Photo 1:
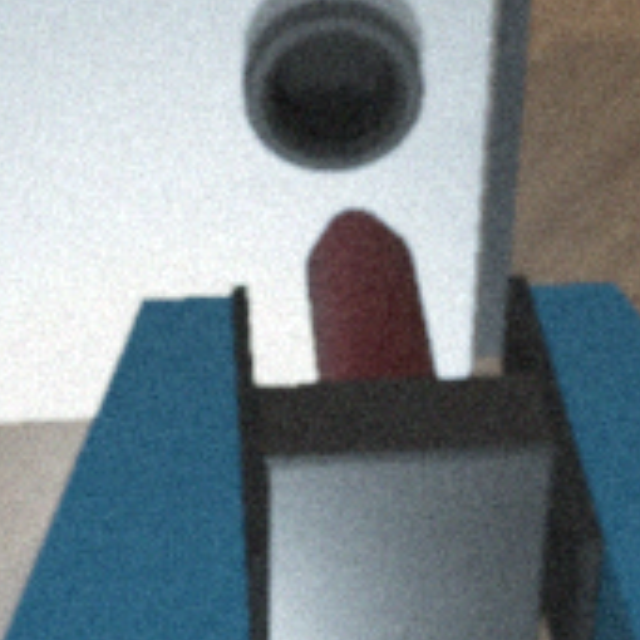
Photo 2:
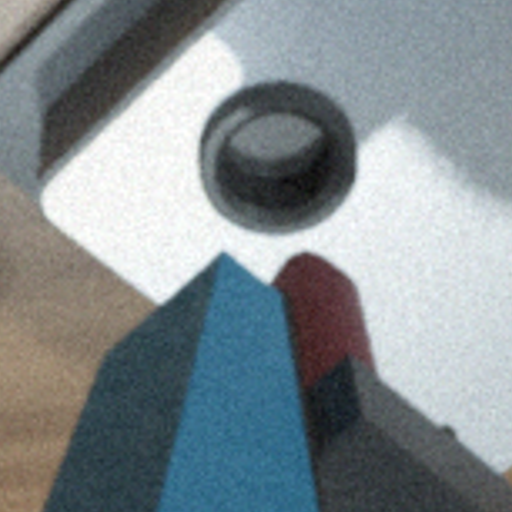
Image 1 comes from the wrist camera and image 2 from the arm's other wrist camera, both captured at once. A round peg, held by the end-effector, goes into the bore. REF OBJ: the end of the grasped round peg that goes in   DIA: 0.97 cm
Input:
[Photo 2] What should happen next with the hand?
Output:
It's lined up and straight, so guide it straight in.
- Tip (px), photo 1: (353, 232)
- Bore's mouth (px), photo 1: (334, 96)
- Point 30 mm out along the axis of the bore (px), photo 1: (361, 264)
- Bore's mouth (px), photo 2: (279, 168)
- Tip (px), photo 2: (305, 273)
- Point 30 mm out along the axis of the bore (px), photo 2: (303, 315)
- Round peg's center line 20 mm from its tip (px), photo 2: (326, 390)
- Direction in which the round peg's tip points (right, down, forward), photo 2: [-0.11, -0.50, 0.86]
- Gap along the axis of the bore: 23.4 mm
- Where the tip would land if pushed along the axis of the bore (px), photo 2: (285, 163)
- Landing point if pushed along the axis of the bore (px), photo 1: (333, 105)
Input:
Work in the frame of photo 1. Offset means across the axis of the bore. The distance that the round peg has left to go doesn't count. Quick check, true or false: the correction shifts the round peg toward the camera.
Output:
True
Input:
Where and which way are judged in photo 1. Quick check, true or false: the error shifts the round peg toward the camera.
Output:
False
